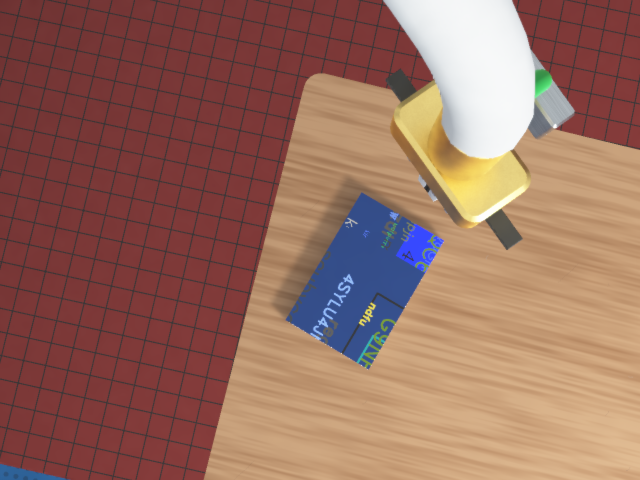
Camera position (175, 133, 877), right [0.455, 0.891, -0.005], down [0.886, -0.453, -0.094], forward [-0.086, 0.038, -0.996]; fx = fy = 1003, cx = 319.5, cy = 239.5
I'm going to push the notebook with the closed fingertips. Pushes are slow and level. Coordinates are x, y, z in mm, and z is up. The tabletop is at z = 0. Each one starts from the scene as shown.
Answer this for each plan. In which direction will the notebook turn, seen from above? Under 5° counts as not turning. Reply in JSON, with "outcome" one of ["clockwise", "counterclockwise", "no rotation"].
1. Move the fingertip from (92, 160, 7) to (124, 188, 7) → {"outcome": "clockwise"}
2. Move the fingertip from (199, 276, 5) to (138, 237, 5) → {"outcome": "counterclockwise"}
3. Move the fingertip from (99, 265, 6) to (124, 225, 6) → {"outcome": "no rotation"}
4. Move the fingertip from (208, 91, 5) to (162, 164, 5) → {"outcome": "no rotation"}
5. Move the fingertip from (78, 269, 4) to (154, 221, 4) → {"outcome": "clockwise"}
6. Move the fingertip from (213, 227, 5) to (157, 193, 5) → {"outcome": "no rotation"}
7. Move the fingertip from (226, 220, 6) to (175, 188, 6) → {"outcome": "clockwise"}
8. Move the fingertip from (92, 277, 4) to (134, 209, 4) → {"outcome": "no rotation"}
